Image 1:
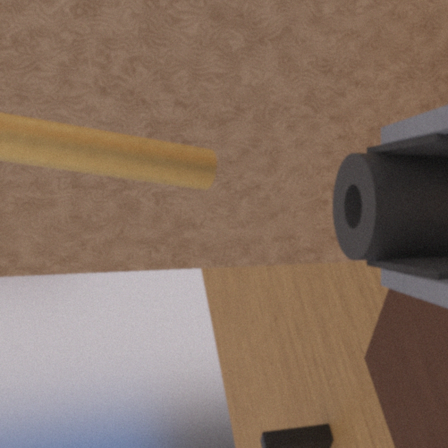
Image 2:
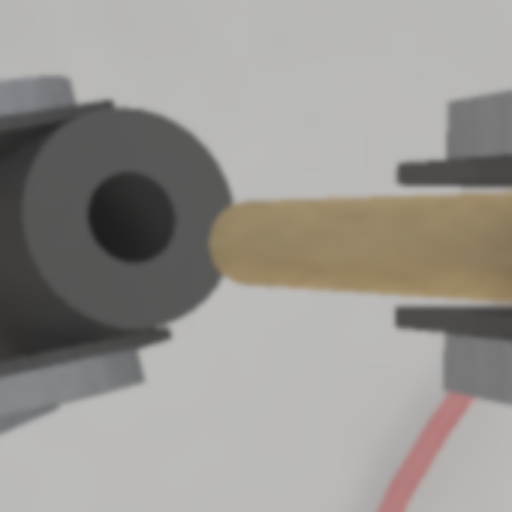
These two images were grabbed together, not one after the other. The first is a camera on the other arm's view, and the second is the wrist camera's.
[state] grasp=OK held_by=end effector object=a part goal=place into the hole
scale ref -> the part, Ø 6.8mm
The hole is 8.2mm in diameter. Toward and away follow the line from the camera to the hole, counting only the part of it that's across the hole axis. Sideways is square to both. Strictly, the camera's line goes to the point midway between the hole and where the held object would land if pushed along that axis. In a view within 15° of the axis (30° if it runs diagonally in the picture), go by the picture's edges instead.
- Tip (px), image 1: (207, 169)
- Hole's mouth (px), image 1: (352, 206)
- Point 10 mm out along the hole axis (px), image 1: (300, 206)
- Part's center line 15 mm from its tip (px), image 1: (116, 155)
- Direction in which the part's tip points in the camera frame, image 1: [0.78, 0.12, 0.61]
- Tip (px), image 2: (251, 243)
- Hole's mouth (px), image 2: (131, 217)
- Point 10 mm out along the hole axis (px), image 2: (175, 198)
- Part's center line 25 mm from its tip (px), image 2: (347, 244)
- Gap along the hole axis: 26.8 mm
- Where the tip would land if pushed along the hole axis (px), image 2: (127, 289)
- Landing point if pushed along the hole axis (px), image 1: (357, 172)
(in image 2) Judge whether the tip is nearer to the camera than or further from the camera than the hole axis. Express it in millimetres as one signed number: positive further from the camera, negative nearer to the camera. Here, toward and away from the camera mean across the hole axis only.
-2.9
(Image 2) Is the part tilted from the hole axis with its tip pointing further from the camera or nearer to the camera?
Further
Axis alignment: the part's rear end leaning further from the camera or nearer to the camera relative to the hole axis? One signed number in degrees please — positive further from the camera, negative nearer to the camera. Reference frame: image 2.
-11
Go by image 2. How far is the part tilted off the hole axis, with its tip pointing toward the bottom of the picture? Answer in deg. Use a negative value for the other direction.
-5
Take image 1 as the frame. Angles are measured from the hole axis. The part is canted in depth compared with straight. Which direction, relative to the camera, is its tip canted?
Away from the camera
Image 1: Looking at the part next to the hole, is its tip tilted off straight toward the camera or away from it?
Its tip is tilted off away from the camera.
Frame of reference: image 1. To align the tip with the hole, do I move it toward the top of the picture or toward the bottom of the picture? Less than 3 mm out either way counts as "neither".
Down
